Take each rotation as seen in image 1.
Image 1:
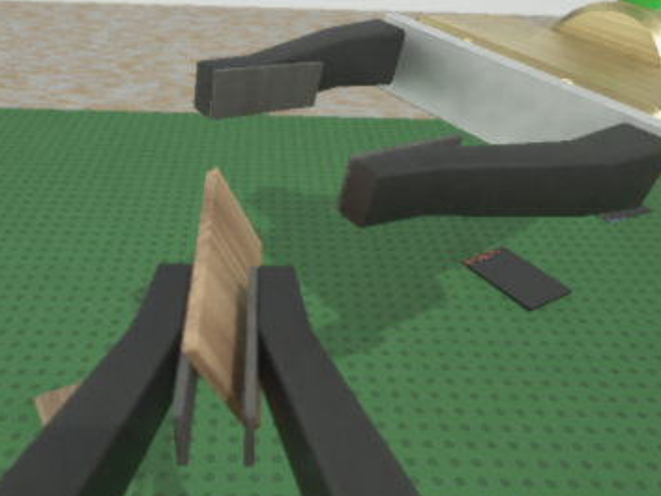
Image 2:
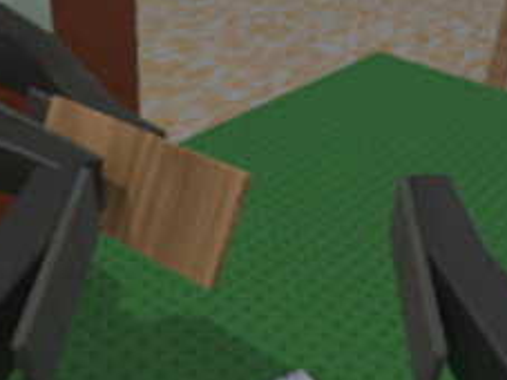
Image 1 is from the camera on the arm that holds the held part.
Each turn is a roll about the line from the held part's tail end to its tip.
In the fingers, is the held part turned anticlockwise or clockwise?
Anticlockwise
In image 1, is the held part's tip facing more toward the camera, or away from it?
Away
